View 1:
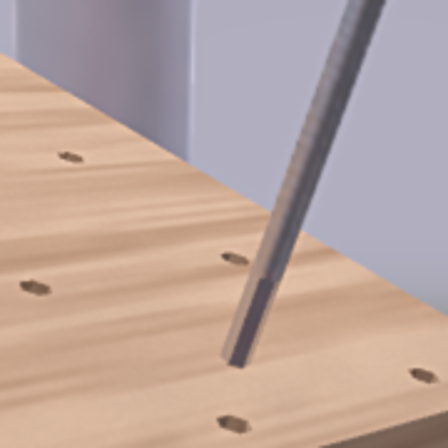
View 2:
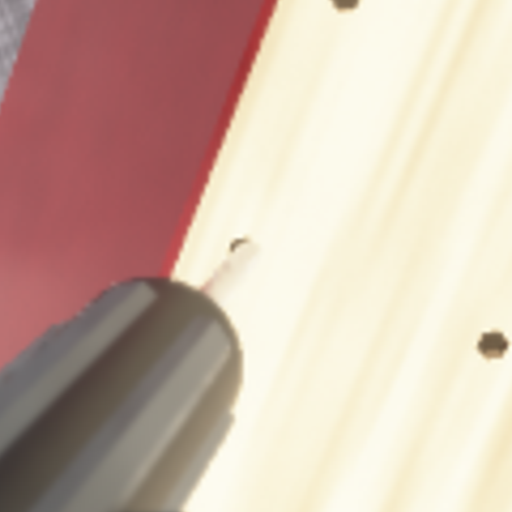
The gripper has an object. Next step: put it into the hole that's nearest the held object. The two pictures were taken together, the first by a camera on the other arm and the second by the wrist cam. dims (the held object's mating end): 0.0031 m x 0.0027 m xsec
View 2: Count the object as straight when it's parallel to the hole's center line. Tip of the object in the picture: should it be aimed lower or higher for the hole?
higher
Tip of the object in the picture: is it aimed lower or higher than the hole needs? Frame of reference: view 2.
lower
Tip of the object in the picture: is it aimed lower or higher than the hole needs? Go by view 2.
lower
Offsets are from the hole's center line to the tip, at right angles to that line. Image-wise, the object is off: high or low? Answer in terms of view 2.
High
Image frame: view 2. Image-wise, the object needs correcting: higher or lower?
Lower
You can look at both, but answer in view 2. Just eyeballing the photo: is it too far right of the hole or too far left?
It's too far right.
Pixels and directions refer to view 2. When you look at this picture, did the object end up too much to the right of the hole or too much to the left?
right
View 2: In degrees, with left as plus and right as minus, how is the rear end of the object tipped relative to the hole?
+5°
